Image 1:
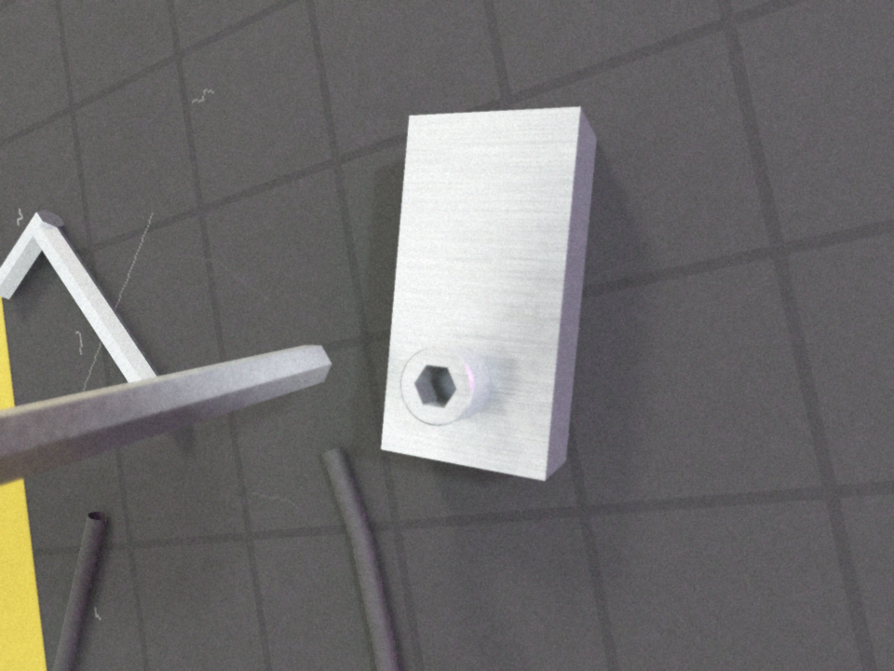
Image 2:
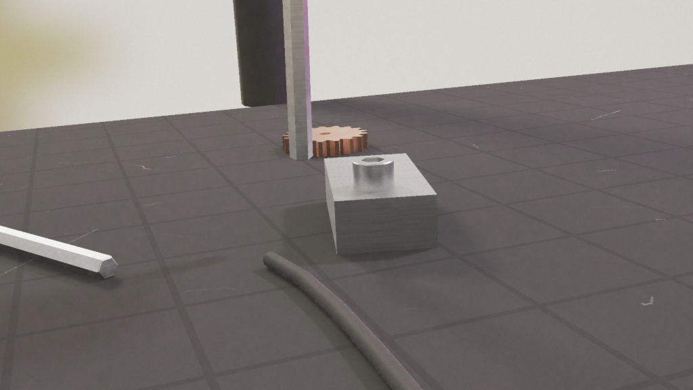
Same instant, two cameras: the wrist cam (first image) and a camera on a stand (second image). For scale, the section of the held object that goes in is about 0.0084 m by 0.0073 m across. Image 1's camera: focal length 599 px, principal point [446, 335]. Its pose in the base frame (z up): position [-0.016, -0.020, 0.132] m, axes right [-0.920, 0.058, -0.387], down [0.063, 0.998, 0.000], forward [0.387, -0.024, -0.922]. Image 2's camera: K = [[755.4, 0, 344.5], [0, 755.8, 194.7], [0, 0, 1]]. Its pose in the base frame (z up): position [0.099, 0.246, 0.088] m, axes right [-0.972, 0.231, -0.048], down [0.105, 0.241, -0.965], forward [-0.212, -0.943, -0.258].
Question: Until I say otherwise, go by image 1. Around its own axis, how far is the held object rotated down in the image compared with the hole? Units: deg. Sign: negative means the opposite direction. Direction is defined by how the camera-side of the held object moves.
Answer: -5
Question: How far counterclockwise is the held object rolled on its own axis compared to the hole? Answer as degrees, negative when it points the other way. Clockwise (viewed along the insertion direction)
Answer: +5
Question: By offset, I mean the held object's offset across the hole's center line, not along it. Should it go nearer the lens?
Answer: Yes
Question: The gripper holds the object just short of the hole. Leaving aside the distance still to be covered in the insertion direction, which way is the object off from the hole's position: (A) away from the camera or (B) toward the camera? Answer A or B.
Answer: A
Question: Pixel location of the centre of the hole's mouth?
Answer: [435, 386]
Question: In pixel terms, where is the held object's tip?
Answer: [315, 363]
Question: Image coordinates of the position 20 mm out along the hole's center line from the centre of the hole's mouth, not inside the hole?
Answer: [383, 396]
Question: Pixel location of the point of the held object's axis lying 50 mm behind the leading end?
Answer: [82, 425]
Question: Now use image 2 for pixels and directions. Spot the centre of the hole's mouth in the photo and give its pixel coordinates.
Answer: [372, 159]
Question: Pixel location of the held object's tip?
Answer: [301, 157]
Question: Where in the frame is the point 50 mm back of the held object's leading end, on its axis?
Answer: [295, 17]
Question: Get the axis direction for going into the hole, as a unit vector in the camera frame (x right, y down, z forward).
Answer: [0.05, 0.96, 0.26]
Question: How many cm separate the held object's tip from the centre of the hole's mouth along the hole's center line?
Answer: 0.20 cm
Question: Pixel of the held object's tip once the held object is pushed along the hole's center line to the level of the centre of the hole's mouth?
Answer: [301, 163]
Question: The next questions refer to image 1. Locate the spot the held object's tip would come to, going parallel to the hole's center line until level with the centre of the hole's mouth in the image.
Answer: [320, 362]
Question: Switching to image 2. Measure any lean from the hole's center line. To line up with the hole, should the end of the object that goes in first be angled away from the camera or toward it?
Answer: toward
